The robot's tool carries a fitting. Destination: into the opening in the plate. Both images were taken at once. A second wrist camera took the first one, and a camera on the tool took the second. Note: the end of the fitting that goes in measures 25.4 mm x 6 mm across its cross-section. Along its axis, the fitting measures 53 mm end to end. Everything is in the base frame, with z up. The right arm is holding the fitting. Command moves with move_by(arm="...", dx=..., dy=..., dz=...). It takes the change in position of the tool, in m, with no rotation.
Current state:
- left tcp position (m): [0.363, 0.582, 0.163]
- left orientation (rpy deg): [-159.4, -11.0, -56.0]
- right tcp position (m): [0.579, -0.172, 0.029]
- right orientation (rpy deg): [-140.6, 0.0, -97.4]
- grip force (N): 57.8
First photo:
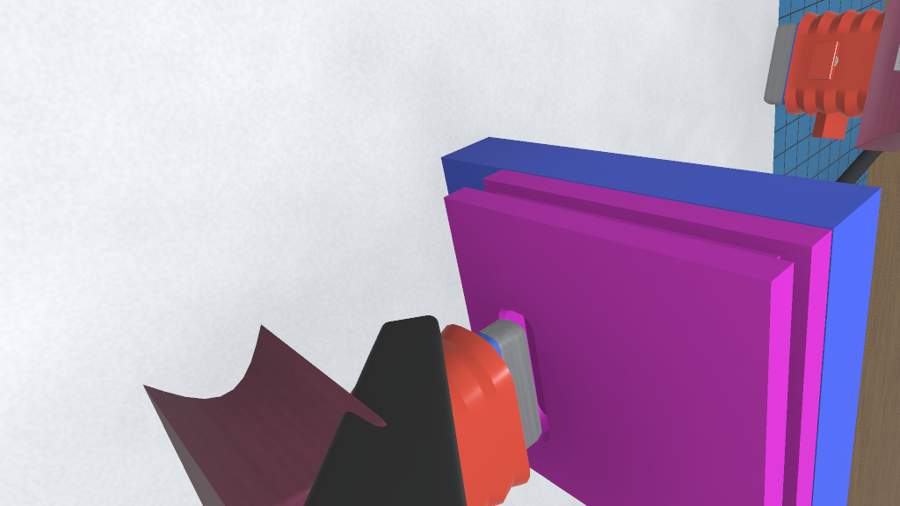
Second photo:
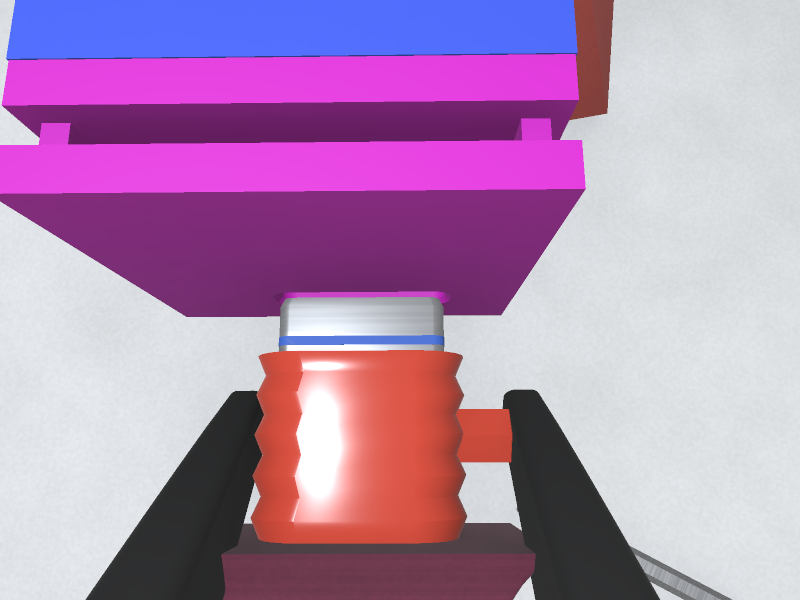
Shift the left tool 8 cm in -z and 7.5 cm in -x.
move_by(arm="left", dx=-0.075, dy=0.000, dz=-0.080)
